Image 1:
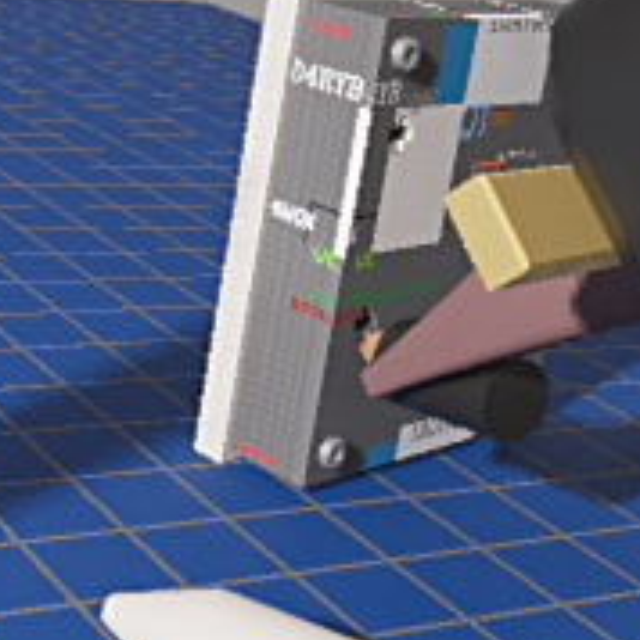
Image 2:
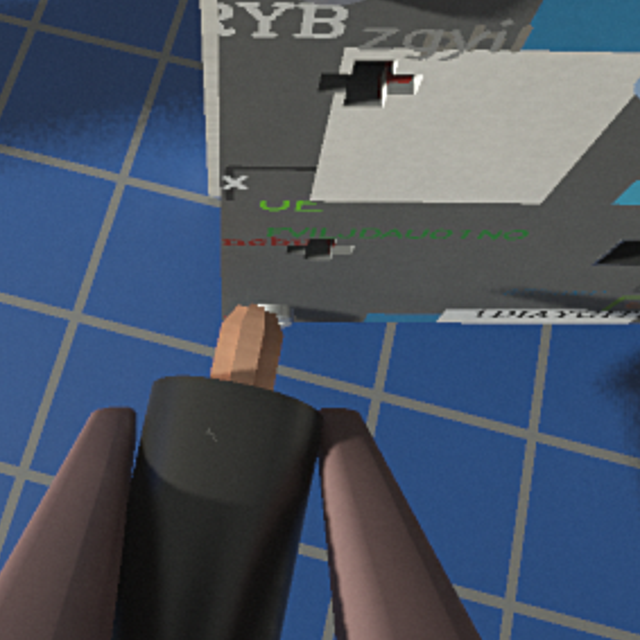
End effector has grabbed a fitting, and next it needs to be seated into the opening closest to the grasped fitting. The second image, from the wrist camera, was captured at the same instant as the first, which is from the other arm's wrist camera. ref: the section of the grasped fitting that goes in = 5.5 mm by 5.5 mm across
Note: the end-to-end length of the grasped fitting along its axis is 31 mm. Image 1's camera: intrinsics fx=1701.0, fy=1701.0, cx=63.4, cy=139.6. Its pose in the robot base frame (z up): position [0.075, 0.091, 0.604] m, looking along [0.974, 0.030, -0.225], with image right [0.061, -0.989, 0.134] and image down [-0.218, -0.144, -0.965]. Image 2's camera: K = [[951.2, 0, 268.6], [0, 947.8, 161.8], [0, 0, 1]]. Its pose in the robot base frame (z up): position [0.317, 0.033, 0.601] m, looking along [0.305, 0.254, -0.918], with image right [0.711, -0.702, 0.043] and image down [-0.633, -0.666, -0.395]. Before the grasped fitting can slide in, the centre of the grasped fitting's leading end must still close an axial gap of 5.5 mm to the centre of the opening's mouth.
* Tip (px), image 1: [369, 345]
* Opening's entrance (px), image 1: [365, 323]
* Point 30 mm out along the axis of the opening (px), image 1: [522, 389]
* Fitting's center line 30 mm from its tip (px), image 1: [509, 399]
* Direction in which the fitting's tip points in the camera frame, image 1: [-0.52, -0.15, 0.84]
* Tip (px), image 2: [256, 311]
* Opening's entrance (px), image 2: [320, 249]
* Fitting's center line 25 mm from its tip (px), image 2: [193, 614]
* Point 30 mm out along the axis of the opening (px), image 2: [329, 614]
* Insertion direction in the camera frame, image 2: [0.00, -0.92, 0.39]
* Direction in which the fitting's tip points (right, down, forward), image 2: [0.19, -0.85, 0.49]
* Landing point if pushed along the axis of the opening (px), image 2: [256, 252]
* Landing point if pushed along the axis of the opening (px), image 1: [342, 334]

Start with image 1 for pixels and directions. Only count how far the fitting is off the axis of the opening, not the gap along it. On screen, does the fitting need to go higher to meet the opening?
Yes

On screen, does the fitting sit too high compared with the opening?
No

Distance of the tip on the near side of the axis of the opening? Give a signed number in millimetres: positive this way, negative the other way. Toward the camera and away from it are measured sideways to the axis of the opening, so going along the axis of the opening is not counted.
5.0

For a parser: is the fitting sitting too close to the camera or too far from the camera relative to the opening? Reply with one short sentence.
It is too close to the camera.

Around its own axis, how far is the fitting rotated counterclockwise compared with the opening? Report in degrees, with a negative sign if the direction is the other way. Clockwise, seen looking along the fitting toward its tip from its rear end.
0

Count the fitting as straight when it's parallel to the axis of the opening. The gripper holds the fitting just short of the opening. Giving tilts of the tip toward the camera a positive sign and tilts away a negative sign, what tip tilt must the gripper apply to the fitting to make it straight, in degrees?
+13°

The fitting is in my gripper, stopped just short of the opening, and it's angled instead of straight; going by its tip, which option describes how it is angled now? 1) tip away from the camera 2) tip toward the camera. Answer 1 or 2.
1

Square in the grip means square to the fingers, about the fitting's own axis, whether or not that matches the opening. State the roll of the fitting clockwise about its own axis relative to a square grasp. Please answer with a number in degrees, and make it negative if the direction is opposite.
1

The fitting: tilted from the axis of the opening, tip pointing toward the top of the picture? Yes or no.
No

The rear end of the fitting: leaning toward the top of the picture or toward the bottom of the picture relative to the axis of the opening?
Up
